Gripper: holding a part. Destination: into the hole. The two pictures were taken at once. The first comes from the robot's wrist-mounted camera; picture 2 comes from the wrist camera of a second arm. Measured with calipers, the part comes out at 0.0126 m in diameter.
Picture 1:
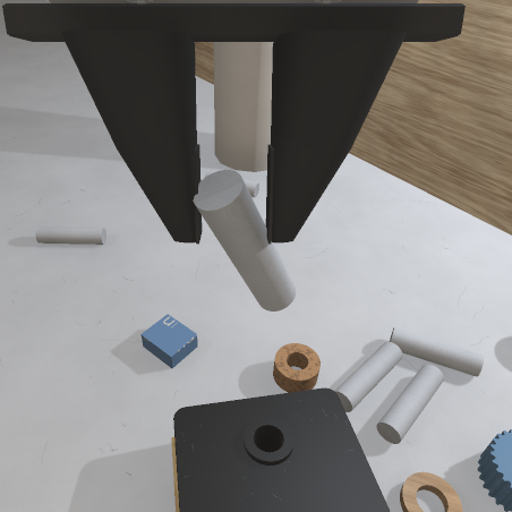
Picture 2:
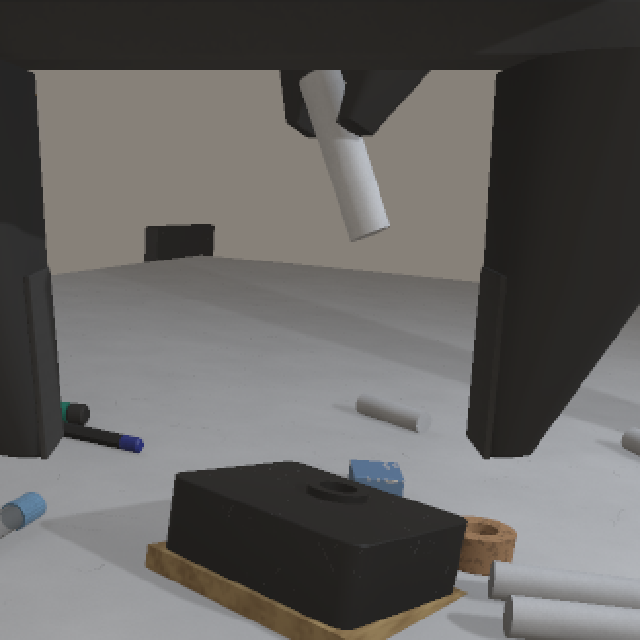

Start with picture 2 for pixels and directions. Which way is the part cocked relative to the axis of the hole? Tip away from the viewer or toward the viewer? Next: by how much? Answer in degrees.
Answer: Toward, 2 degrees
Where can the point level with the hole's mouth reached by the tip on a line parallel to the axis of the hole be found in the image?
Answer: [326, 486]
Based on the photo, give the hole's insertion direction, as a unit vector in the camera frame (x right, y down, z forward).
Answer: [-0.15, 0.96, 0.24]
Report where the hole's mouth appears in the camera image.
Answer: [338, 486]
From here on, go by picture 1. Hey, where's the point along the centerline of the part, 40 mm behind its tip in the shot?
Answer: [230, 211]
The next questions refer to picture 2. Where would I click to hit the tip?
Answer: [370, 234]
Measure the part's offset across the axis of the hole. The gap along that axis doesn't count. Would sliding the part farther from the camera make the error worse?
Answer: No
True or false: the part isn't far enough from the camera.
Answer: True
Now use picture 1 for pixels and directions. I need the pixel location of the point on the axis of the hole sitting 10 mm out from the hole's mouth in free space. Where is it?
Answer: [269, 423]
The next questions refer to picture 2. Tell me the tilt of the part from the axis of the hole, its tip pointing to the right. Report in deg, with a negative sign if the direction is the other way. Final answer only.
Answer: 28
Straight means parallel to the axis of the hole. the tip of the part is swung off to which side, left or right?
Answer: right
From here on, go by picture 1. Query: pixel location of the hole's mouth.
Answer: [268, 438]
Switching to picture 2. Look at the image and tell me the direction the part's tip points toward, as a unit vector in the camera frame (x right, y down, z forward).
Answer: [0.33, 0.93, 0.16]
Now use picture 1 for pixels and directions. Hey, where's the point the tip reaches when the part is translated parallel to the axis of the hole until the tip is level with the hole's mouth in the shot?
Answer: [266, 446]
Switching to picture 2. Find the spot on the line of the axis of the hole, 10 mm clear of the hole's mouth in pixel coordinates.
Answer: [343, 457]
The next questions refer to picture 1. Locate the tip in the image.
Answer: [276, 293]
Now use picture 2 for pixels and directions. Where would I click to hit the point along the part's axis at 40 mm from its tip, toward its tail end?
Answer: [328, 102]
